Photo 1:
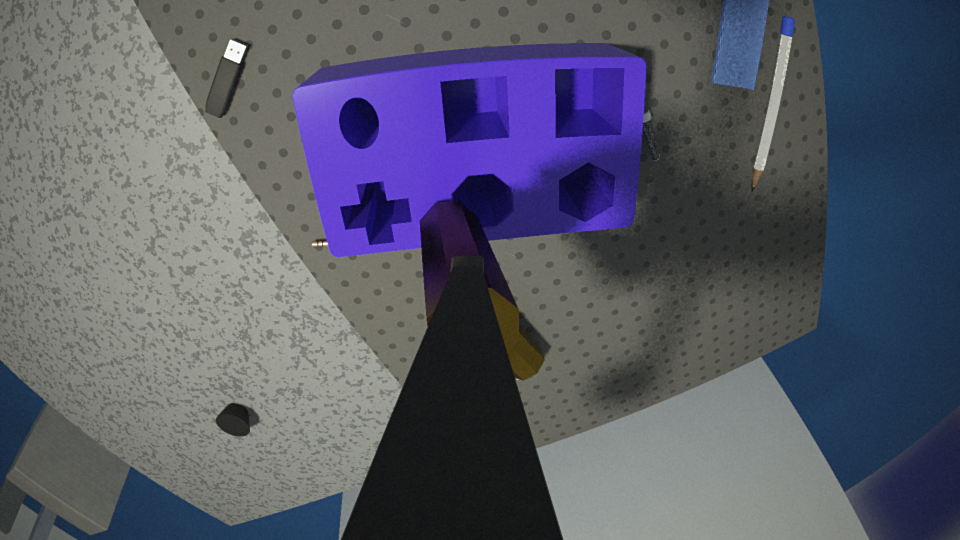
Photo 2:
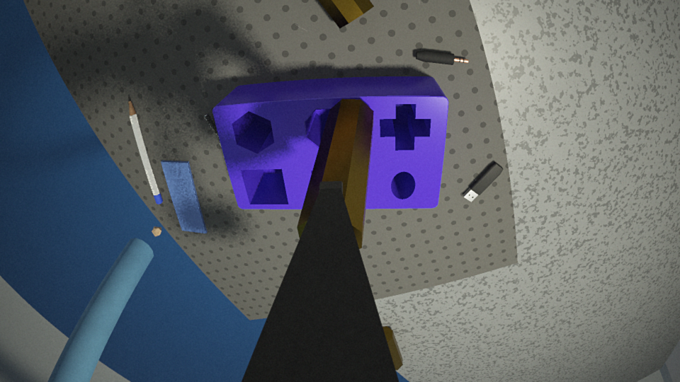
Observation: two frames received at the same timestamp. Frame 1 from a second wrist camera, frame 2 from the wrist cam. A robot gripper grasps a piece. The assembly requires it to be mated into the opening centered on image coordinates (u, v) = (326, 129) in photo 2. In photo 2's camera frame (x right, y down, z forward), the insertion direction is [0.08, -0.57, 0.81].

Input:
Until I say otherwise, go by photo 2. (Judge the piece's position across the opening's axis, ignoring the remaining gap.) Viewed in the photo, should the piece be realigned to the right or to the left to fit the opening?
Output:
Left
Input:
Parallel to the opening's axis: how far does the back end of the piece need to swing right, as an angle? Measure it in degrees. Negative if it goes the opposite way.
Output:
1.1
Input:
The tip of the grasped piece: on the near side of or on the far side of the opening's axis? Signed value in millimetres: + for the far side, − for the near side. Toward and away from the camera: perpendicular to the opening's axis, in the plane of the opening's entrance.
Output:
-16
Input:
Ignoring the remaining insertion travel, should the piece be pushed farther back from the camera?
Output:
Yes.
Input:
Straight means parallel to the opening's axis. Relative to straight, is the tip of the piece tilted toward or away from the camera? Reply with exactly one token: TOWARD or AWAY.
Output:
TOWARD
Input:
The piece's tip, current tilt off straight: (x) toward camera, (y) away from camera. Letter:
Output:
x
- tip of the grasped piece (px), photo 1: (449, 229)
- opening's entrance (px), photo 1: (482, 202)
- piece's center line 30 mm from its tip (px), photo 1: (453, 248)
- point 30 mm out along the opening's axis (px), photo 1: (488, 228)
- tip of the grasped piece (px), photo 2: (351, 117)
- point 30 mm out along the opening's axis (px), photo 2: (322, 147)
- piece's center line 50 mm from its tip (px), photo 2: (343, 161)
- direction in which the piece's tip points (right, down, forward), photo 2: [0.13, -0.71, 0.69]
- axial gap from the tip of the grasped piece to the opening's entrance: 6 mm
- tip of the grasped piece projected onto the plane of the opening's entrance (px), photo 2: (352, 114)
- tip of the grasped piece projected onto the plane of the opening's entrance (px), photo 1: (448, 224)
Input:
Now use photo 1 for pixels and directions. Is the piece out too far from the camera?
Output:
Yes
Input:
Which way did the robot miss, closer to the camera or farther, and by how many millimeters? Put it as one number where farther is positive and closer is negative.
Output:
+11 mm
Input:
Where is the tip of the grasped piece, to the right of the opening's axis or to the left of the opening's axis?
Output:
left
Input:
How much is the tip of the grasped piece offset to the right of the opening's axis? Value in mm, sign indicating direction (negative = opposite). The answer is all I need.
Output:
-21
